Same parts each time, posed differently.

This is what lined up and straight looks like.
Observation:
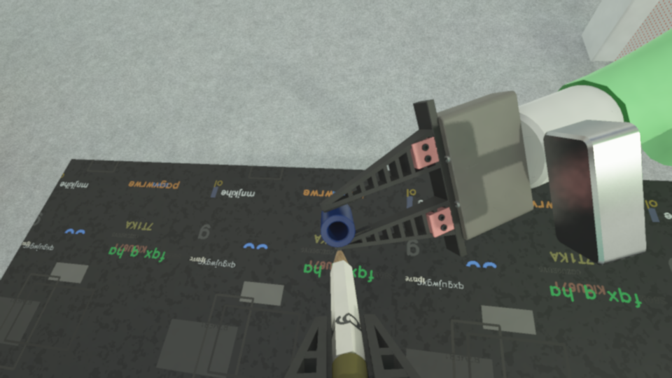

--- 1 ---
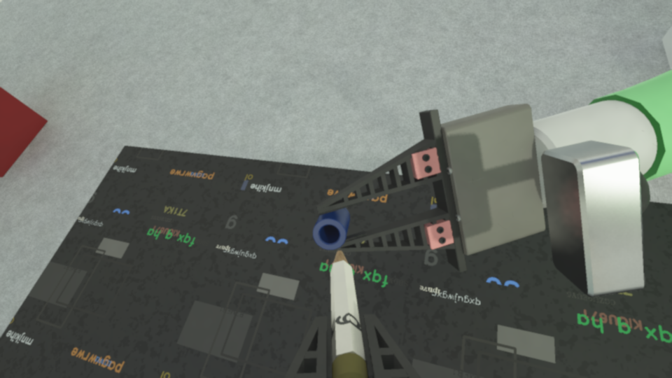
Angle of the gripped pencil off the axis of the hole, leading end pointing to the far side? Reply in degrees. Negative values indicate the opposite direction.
2.3
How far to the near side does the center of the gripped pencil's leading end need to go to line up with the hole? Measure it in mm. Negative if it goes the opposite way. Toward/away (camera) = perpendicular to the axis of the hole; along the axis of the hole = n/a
-6.2
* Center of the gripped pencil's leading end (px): (339, 248)
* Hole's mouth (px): (329, 234)
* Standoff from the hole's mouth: 27.1 mm

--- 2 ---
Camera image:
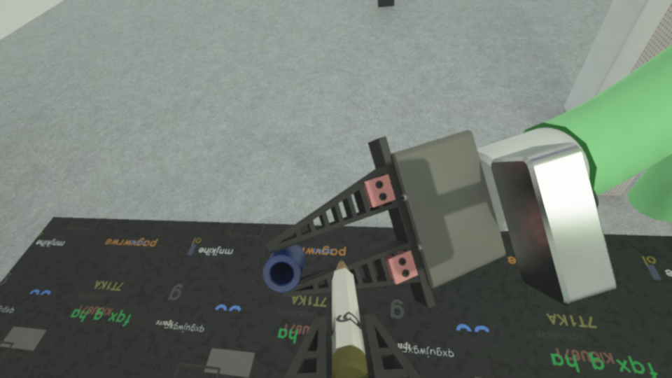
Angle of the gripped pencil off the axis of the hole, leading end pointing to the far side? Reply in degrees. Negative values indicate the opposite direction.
-5.6
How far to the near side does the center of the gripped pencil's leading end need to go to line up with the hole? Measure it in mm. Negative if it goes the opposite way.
-14.6
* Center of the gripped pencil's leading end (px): (341, 259)
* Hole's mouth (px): (281, 274)
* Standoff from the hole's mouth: 0.8 mm

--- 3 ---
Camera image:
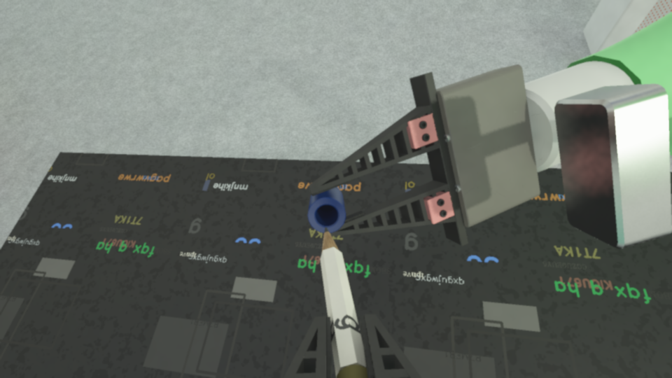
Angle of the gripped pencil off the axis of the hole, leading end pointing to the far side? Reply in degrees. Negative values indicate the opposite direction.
-11.6
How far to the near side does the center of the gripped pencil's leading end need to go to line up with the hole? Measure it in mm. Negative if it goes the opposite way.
3.0
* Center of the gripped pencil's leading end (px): (325, 227)
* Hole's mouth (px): (326, 215)
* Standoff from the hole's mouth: 10.7 mm

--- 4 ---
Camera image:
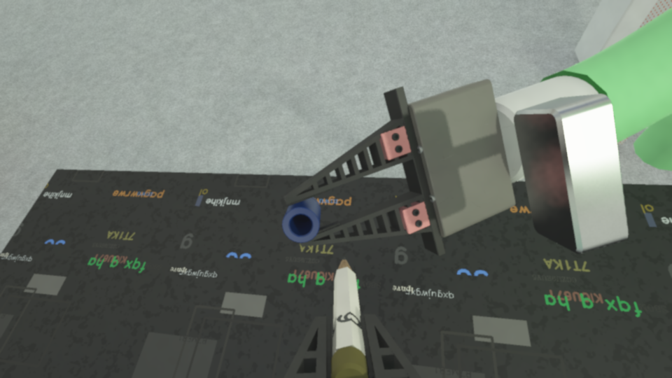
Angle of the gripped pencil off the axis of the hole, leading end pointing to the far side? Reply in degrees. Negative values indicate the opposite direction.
2.2
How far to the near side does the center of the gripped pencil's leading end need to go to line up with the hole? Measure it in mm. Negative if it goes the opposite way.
14.3
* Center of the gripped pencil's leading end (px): (344, 258)
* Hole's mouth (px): (300, 225)
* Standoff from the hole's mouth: 11.2 mm

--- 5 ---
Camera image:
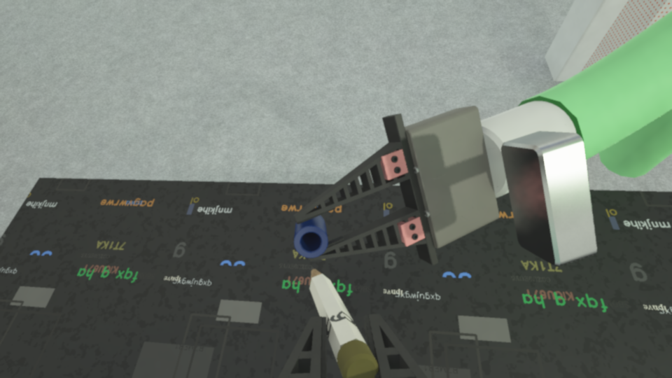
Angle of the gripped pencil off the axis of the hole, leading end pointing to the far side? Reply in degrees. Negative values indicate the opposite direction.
6.9
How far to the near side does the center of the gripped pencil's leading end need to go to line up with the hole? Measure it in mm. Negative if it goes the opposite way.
4.8
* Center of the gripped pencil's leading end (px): (312, 268)
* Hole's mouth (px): (310, 242)
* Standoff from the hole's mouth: 27.2 mm

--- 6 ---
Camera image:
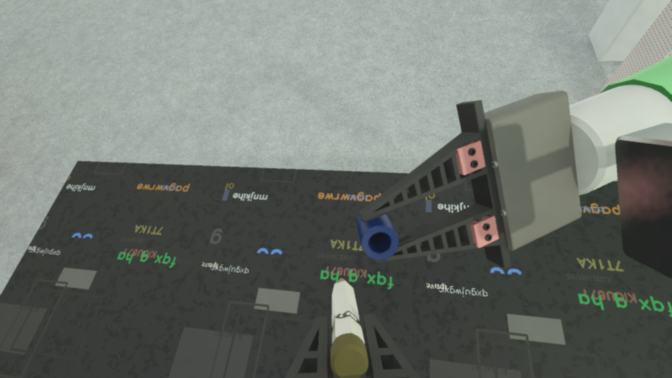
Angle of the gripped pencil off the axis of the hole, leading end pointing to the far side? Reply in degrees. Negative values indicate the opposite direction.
15.6
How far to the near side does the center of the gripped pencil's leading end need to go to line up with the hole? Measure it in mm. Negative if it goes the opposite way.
11.7
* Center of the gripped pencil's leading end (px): (341, 278)
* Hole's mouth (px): (380, 243)
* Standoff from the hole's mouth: 9.8 mm

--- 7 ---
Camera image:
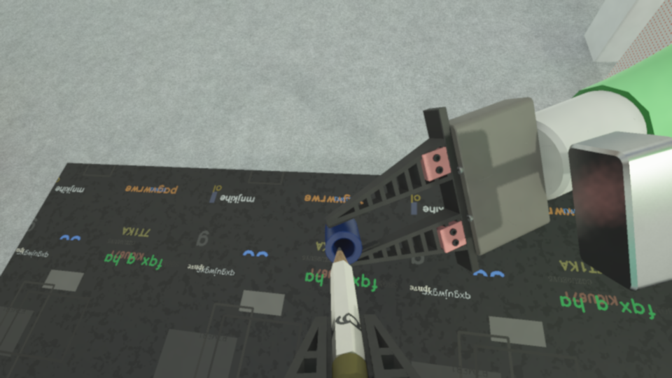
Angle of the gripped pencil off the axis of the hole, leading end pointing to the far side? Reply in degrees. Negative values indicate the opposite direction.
0.0
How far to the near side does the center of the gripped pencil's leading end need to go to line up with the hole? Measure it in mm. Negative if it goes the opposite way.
-4.6
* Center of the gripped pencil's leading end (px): (339, 248)
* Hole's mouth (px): (343, 249)
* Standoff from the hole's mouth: 8.2 mm
